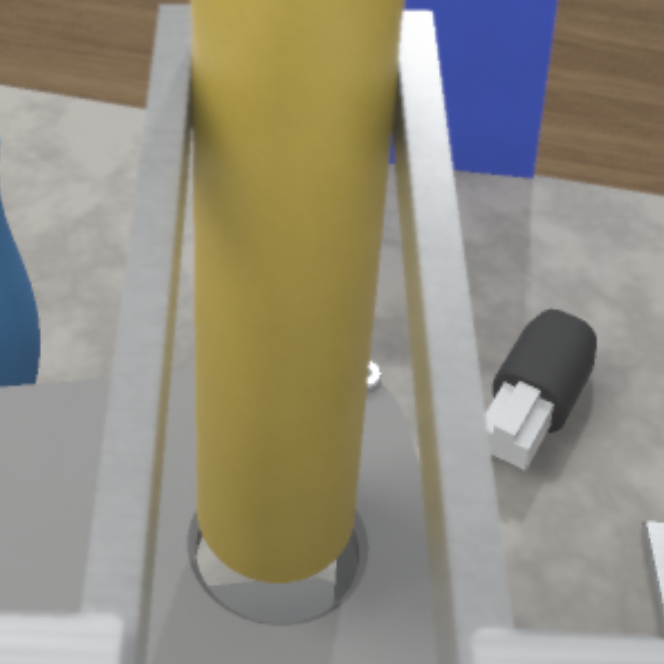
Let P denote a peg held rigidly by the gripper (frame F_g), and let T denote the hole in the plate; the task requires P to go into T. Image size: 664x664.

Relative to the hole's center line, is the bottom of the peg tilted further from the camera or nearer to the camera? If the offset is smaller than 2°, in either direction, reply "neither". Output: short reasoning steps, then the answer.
Bottom at [275, 506]
50 mm back along its center line: [285, 284]
If it were straight, that would be at [285, 249]
The difference has a component of 32.6 px nearer to the camera
At about 5.15 px/mm, that's 32.6 / 5.15 = 6.3 mm
Its tail end leans asin(6.3 / 50) = 7° that way, so its bottom points further from the camera
So: Further
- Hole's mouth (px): [277, 541]
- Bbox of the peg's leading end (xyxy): [196, 435, 354, 583]
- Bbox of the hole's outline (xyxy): [196, 474, 359, 617]
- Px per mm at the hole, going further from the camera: 5.6
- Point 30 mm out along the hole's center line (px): [283, 399]
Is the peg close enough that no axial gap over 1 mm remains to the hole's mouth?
No
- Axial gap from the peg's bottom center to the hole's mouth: 7.9 mm
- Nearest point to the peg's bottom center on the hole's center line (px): [279, 505]
